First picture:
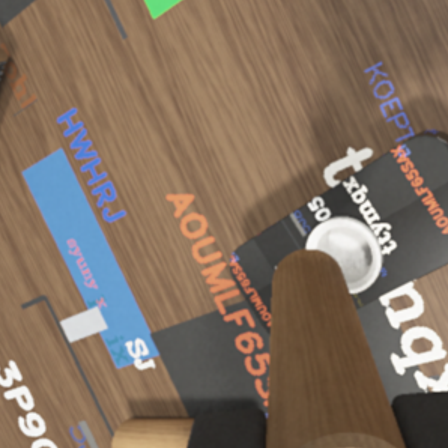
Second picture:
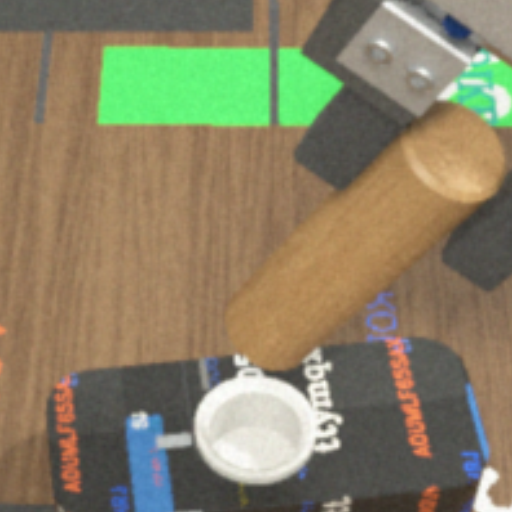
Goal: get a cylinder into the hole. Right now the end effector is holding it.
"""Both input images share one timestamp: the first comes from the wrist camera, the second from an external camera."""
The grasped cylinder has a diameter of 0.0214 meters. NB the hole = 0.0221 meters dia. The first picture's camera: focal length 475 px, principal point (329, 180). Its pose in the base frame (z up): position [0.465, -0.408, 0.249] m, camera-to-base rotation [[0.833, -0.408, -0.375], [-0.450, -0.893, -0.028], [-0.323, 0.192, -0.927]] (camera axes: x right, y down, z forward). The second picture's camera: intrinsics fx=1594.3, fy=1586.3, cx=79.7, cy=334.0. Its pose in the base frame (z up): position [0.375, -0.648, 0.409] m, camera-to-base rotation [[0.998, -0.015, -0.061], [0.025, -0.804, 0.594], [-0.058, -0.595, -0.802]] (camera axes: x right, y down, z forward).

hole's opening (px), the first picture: (342, 257)
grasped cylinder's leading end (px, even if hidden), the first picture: (308, 281)
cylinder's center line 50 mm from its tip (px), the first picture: (323, 378)
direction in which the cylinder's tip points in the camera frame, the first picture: [-0.10, -0.17, 0.98]
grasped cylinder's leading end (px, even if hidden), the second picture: (267, 328)
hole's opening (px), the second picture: (255, 425)
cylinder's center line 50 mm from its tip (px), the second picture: (375, 224)
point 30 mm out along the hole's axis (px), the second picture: (259, 351)
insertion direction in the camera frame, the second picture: [0.06, 0.59, 0.80]
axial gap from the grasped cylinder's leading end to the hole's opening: 33 mm
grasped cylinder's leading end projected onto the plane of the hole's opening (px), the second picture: (262, 411)
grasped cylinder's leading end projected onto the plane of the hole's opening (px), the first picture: (341, 246)
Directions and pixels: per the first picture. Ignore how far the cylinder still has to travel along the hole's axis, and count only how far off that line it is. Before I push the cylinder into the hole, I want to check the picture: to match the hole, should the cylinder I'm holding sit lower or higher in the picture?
lower
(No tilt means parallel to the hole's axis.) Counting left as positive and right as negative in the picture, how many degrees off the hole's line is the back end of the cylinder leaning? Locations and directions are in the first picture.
-25°
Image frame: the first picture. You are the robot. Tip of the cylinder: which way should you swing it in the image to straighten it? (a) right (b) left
a
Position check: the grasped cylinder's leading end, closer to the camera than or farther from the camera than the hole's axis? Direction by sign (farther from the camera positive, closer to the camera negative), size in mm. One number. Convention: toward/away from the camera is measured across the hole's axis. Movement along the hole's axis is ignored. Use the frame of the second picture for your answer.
4
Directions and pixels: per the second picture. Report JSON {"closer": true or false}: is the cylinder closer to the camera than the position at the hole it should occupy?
{"closer": false}
